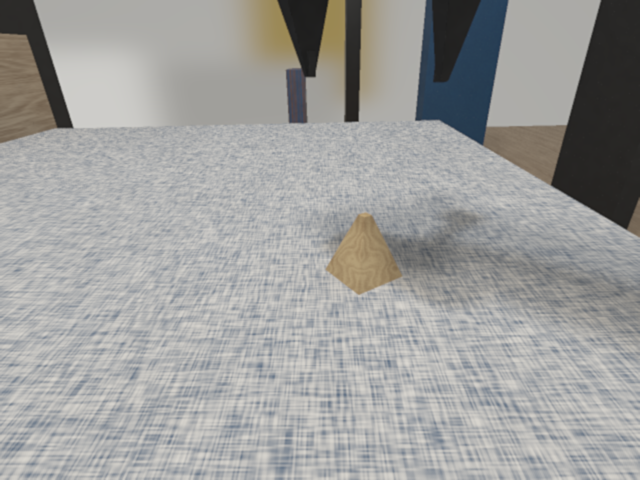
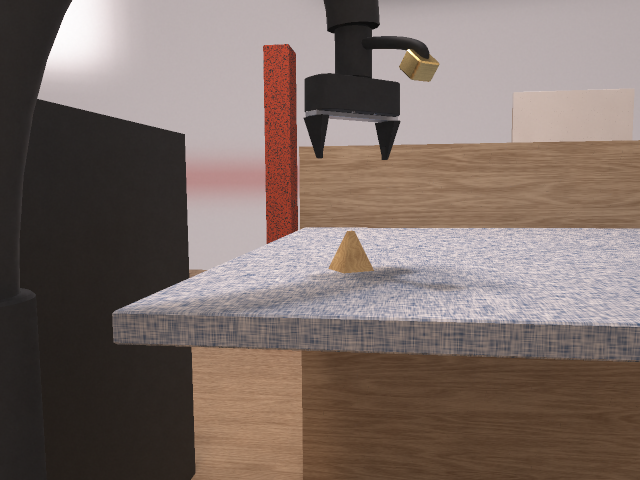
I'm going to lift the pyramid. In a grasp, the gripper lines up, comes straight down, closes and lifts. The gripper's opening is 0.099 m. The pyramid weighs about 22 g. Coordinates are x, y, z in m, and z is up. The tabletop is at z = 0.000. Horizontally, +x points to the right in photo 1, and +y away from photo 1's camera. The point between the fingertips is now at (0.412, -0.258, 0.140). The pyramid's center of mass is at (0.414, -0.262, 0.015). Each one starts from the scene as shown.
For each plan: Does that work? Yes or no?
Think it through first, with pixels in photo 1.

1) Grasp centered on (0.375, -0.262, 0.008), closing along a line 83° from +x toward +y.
Open fingertips: (303, 303) and (321, 237)
Their height above the table: 0.008 m
Way in: clear.
Between the pads: nothing. They close 0.009 m to the side of it.
Answer: No

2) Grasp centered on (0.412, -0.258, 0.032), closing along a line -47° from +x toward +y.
Open fingertips: (317, 216) and (416, 256)
Their height above the table: 0.032 m
Way in: clear.
The fingers overlap it by 0.018 m from their tips.
Width at the pads: 0.020 m
Once gripped, the pads press on it about 20° from head-on.
Weight: about 22 g
Center of mass: (363, 256), 0.001 m horizontally from the middle of where it's gripped
The pads can hold that.
Answer: Yes
